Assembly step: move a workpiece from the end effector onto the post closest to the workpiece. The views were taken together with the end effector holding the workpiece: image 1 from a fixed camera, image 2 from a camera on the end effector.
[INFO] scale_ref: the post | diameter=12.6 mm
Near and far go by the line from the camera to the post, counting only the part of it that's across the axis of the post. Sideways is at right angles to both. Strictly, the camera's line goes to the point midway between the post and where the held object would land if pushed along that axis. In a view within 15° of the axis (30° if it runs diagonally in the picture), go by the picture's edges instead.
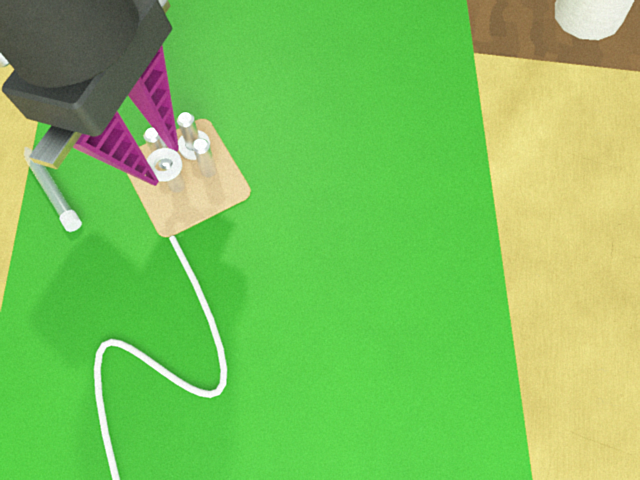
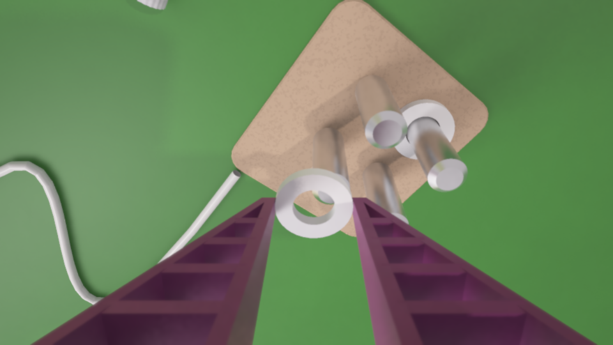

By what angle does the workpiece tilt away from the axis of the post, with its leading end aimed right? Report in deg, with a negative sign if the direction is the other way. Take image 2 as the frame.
0
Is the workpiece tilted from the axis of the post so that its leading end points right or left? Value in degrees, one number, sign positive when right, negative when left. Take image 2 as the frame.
0
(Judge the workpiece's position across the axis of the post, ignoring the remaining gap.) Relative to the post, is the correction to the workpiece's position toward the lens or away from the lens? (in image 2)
Toward the lens
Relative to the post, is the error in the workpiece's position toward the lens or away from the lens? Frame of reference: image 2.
Away from the lens
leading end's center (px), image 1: (164, 166)
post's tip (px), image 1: (166, 160)
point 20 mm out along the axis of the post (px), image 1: (160, 144)
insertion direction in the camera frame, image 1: [0.02, 0.42, 0.91]
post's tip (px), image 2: (331, 192)
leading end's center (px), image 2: (313, 200)
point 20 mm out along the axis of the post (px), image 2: (333, 233)
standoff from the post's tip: 1.6 mm
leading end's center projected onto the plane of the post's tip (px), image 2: (313, 197)
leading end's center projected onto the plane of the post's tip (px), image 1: (165, 167)
